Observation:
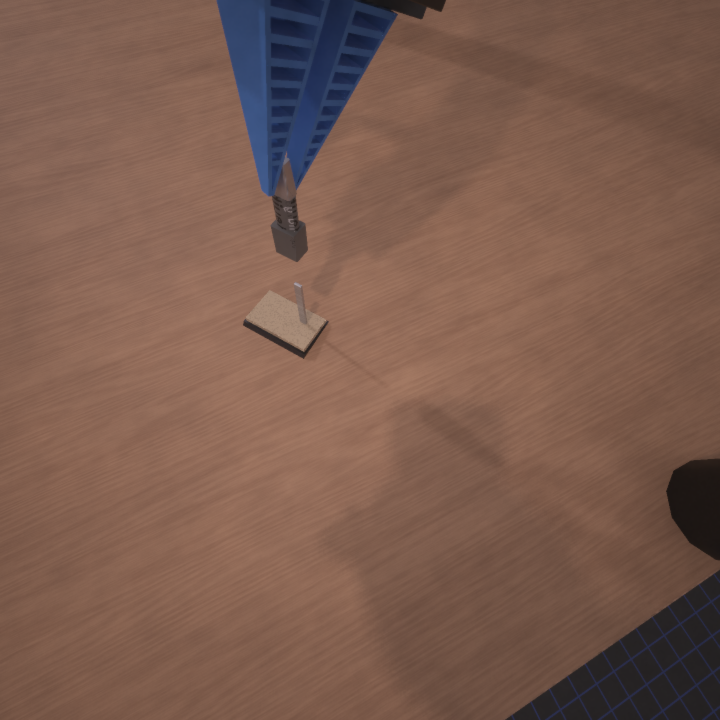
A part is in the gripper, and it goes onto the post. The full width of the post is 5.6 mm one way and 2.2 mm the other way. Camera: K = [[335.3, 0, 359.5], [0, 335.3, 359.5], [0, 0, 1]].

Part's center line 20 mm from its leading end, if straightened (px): (288, 225)
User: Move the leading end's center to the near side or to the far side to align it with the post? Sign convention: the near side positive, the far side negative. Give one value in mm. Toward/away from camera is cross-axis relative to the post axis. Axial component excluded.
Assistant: 4.1
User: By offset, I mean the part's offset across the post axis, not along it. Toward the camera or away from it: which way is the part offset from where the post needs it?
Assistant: Away
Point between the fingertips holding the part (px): (279, 190)
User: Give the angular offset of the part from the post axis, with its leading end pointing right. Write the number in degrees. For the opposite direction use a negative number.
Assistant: 0
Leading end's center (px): (292, 251)
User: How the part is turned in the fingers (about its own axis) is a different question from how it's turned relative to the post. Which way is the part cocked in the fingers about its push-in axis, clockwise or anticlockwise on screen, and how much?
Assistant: anticlockwise, 13°
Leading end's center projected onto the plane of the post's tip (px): (296, 279)
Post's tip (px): (297, 284)
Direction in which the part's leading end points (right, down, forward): [-0.07, 0.44, 0.90]
